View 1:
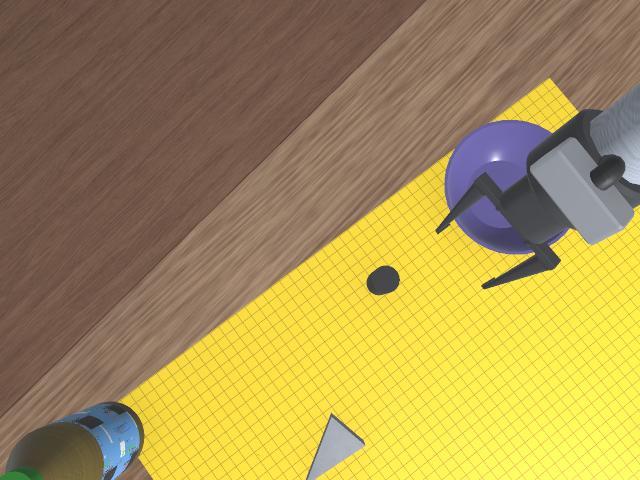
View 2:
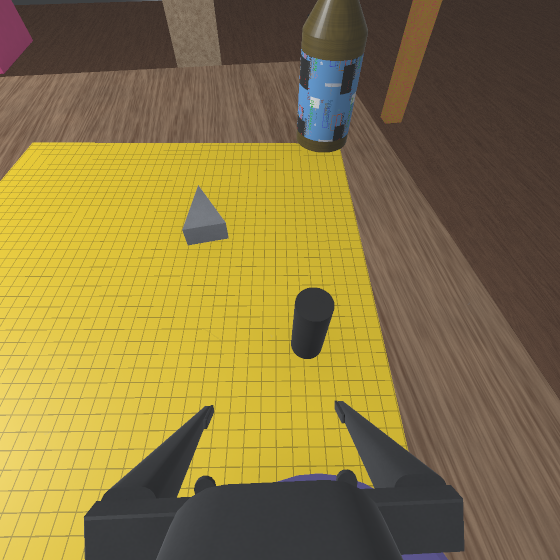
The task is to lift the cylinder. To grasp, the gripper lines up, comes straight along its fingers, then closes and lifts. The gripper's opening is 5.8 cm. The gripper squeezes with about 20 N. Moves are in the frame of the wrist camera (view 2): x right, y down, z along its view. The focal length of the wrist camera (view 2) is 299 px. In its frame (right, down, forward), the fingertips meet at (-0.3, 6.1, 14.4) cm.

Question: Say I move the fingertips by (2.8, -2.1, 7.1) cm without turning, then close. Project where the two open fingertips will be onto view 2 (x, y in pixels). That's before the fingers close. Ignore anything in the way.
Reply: (274, 337) and (354, 334)

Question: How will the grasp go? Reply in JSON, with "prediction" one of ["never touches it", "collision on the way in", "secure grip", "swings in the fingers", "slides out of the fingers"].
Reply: {"prediction": "secure grip"}
